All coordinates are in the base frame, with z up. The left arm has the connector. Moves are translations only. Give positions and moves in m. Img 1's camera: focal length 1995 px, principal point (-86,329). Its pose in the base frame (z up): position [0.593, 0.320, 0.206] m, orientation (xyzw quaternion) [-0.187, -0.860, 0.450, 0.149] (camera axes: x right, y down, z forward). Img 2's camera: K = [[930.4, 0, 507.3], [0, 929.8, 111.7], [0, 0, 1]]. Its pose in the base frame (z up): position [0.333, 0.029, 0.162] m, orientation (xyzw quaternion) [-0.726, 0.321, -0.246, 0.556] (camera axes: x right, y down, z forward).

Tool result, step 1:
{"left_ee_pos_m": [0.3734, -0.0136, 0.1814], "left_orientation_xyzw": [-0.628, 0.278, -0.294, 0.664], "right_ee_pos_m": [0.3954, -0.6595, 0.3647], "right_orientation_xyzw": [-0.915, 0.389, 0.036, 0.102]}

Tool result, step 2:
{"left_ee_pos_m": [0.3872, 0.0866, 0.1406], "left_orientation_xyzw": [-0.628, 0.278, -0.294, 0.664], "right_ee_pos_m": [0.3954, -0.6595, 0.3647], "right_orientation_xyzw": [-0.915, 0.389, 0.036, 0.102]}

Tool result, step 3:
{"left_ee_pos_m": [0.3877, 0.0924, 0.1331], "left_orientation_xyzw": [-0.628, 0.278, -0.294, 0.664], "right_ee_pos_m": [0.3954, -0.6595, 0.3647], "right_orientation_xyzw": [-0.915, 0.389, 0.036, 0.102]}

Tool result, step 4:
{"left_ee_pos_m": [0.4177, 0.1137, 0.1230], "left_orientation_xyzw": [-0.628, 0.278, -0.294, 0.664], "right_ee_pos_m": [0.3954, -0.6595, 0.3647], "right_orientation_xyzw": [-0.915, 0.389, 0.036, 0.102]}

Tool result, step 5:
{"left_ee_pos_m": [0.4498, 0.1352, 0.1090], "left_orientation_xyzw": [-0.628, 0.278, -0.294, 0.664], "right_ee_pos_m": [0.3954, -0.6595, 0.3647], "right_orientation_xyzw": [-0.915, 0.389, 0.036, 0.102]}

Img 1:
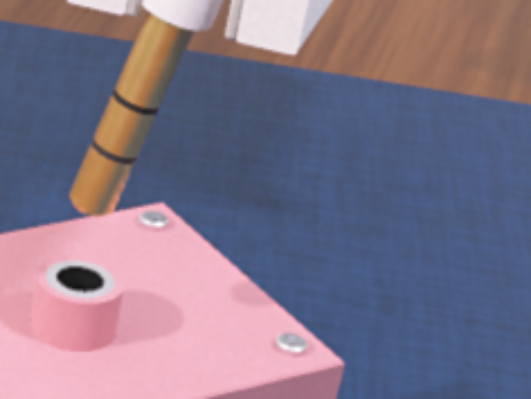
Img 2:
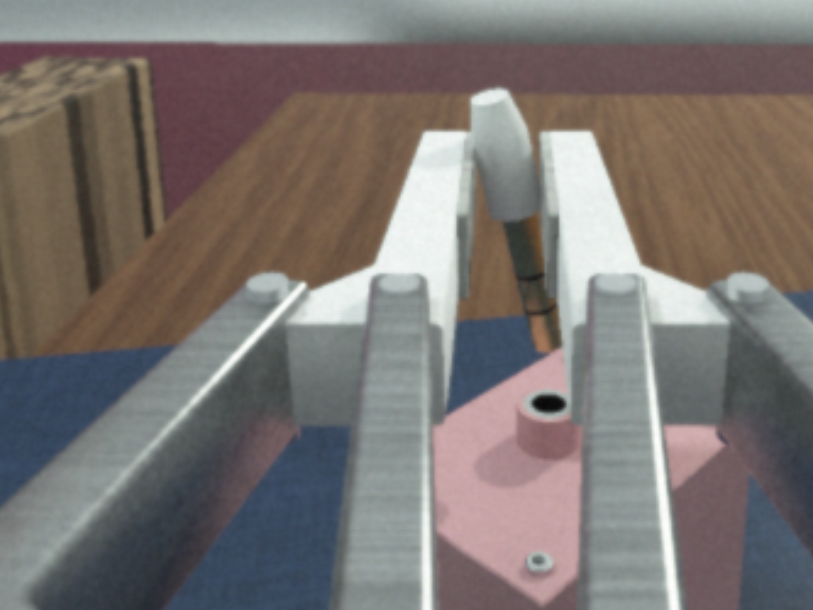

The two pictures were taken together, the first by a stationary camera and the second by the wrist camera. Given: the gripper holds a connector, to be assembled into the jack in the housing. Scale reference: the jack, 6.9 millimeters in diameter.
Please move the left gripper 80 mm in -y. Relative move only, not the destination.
[0.0000, -0.0800, 0.0000]

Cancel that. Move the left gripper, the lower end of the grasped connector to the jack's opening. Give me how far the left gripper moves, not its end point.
[-0.0008, -0.0005, -0.0118]

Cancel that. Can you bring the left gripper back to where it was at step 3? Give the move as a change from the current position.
[-0.0621, -0.0428, 0.0241]
